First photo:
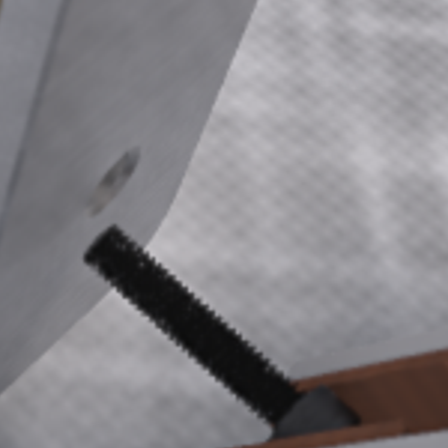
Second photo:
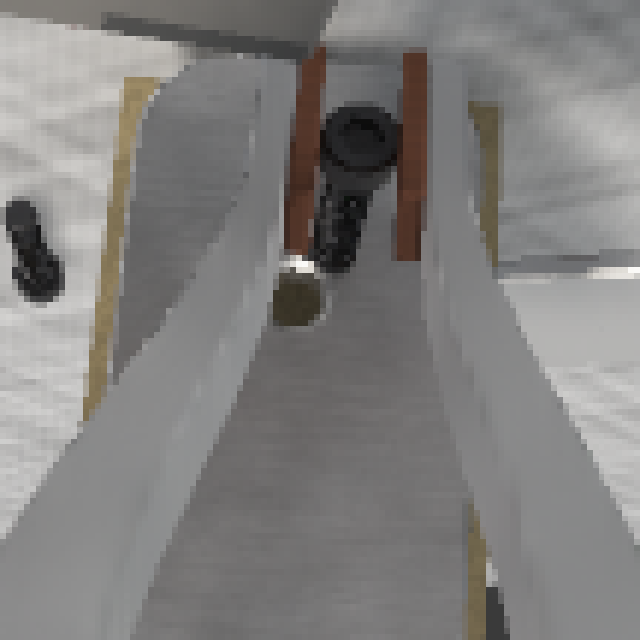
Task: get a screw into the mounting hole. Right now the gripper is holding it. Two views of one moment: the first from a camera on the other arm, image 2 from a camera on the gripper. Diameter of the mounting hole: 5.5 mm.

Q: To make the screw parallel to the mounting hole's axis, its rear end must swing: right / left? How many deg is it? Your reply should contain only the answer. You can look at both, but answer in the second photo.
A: 3 deg left

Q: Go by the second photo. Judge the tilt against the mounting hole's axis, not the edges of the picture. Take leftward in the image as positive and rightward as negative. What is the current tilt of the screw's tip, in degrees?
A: 3°

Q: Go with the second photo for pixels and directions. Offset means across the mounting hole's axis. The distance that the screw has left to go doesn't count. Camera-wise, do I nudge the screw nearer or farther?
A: nearer

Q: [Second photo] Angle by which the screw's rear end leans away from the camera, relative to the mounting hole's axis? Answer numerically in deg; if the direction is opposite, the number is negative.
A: 4

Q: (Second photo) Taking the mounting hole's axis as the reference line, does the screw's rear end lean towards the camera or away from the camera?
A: away

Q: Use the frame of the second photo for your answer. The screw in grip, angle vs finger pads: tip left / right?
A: left

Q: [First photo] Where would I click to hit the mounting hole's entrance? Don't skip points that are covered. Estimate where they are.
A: x=113, y=182

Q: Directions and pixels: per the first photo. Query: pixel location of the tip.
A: x=99, y=242

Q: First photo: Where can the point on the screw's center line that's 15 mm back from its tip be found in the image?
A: x=253, y=379

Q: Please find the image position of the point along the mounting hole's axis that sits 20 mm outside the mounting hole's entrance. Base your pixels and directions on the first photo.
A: x=338, y=347

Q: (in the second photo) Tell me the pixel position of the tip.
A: x=331, y=255

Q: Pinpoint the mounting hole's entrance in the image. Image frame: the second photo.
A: x=294, y=294

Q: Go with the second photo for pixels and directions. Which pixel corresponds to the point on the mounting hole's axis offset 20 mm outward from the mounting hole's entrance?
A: x=301, y=206

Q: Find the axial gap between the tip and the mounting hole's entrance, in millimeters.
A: 1.8

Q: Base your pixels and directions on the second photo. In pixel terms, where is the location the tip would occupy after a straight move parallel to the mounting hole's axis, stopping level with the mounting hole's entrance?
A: x=330, y=262

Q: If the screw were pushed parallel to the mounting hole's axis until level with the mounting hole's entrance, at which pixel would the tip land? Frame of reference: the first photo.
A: x=81, y=228
